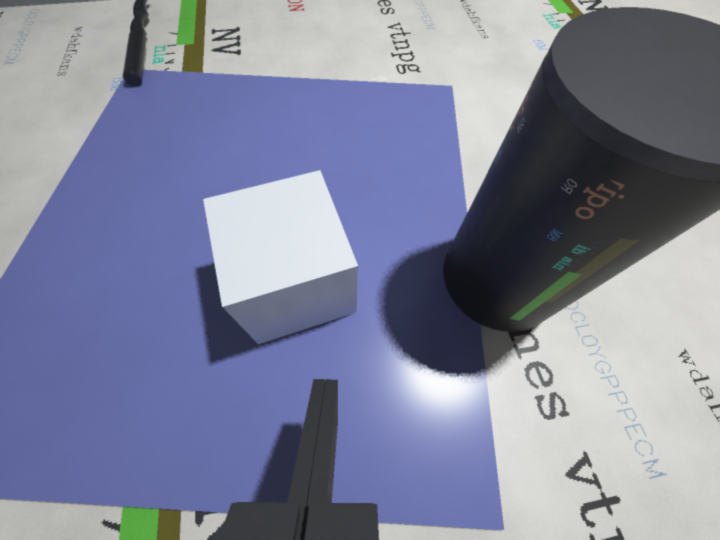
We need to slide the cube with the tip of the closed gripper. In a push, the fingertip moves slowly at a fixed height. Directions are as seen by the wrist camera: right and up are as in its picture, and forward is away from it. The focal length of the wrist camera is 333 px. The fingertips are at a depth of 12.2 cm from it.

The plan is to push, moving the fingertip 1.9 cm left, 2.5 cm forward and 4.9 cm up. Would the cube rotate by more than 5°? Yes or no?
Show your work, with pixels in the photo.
The push goes from (326, 399) to (287, 266).
In the photo, it goes mostly up.
The center of mass is at (287, 261). Projected to the push's height, it's at (281, 243).
The push's line passes through the center of mass.
Pushing up, through the center of mass, slides it with almost no turn.
Answer: No
